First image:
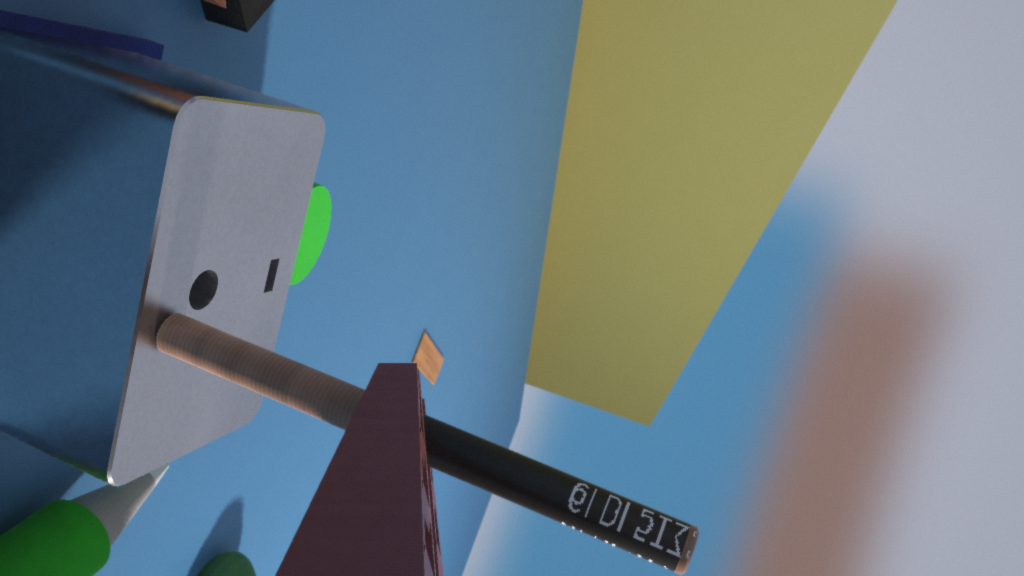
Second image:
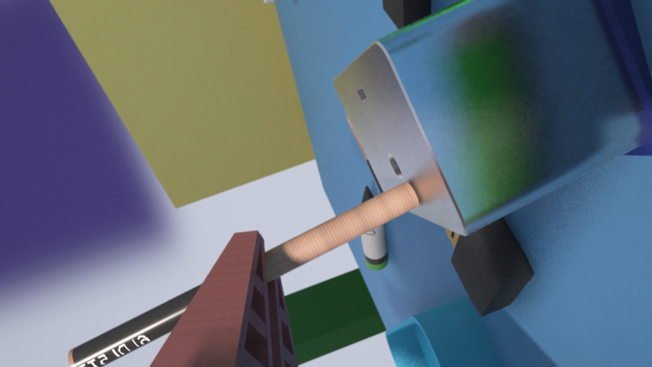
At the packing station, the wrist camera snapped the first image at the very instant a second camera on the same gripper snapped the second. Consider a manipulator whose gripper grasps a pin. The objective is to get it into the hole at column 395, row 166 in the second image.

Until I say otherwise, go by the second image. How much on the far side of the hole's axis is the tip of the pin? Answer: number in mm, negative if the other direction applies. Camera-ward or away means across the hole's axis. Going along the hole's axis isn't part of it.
-4.1
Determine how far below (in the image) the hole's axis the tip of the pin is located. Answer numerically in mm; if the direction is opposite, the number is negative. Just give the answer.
6.6
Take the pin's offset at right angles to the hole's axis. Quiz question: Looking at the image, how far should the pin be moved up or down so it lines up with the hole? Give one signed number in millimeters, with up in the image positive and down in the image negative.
+6.6 mm
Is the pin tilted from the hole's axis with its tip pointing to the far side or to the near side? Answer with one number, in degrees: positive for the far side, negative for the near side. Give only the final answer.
0.0
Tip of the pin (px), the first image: (169, 331)
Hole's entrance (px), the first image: (203, 289)
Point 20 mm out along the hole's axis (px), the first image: (324, 338)
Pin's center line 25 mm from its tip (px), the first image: (327, 398)
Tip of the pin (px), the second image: (412, 193)
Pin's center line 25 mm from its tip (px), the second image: (302, 248)
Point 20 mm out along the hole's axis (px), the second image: (311, 208)
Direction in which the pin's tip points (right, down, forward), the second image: [0.89, -0.44, 0.08]
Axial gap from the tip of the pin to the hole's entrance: 0.1 mm
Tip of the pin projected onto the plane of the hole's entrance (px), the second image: (413, 192)
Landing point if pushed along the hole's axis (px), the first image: (169, 331)
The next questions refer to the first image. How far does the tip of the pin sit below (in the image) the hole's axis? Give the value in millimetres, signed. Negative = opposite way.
7.1
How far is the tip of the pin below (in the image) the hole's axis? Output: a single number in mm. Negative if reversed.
7.1
